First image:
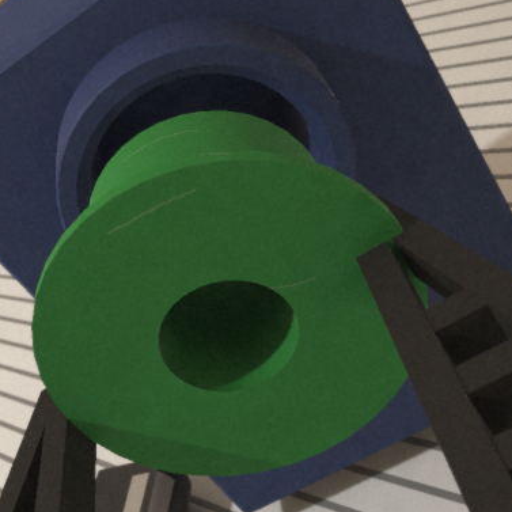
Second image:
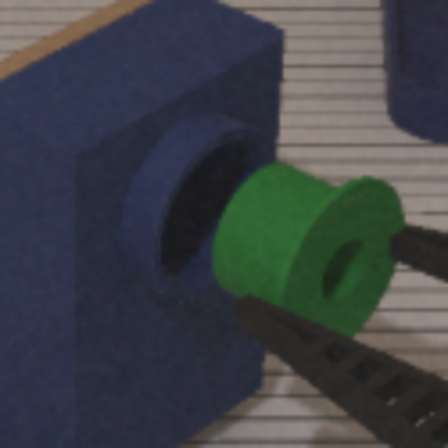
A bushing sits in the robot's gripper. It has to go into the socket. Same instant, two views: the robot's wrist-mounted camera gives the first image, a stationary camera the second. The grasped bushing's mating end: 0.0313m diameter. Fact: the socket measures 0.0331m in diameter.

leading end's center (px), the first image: (207, 224)
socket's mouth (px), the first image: (206, 190)
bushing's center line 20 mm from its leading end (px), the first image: (224, 315)
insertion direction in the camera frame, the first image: [-0.04, -0.59, 0.81]
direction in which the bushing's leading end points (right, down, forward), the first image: [-0.01, -0.58, 0.81]
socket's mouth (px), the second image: (215, 216)
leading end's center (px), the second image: (259, 228)
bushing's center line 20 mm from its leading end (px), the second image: (328, 263)
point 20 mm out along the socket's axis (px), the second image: (283, 250)
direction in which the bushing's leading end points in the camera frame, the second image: [-0.72, -0.42, 0.55]
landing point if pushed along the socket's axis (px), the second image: (215, 206)
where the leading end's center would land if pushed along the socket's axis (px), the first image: (196, 177)

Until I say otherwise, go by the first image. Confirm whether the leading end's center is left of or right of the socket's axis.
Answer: left

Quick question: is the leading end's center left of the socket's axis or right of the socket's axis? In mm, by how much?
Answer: left, 1 mm

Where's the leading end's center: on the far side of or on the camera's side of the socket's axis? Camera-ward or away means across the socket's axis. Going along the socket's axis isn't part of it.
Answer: camera's side

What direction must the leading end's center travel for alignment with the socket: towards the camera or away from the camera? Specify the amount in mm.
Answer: away, 2 mm

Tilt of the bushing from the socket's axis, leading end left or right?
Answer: right

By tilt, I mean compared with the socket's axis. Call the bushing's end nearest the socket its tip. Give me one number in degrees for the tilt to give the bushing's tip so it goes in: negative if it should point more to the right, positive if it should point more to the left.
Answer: +2°

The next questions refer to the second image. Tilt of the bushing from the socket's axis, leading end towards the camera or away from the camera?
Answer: away
